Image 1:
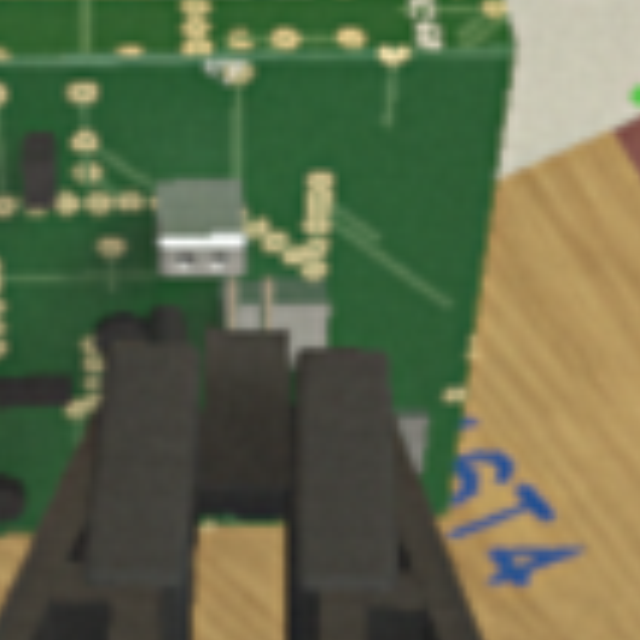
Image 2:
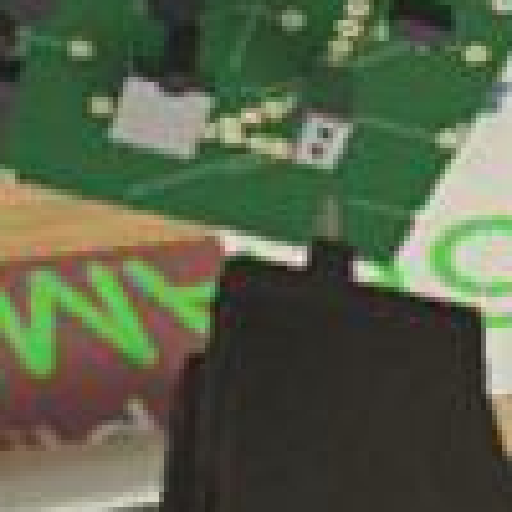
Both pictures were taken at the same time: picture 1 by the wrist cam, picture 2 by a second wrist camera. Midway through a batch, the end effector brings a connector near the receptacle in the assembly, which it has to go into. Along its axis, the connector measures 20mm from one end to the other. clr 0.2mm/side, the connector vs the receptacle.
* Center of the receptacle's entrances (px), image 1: [202, 260]
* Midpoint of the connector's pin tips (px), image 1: [249, 283]
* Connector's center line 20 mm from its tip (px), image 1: [242, 501]
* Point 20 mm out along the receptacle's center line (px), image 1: [214, 468]
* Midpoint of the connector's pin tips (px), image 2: [327, 209]
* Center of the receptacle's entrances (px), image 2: [319, 143]
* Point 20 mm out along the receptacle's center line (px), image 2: [306, 333]
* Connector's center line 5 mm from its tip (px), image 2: [325, 252]
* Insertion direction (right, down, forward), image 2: [0.03, -0.69, 0.72]
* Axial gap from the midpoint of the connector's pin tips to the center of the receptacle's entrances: 4.4 mm
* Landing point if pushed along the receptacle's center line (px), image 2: [329, 171]
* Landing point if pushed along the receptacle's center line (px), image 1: [245, 241]

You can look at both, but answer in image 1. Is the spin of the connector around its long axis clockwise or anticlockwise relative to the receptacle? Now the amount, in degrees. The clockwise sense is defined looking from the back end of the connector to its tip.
Hard to tell from this view: probably between 4° clockwise and 27° anticlockwise. I'd look again from closer, or from another side.

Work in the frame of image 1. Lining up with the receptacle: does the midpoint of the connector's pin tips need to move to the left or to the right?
Left

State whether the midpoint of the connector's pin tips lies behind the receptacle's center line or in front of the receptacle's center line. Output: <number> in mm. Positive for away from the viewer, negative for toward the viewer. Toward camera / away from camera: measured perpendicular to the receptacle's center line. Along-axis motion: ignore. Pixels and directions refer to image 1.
-1.7

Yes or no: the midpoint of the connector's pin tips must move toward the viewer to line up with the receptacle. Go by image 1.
No

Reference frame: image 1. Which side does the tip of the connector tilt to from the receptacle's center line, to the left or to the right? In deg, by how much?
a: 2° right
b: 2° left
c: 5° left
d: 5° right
d

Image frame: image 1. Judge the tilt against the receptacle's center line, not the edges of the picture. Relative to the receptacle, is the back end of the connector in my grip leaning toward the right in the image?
No
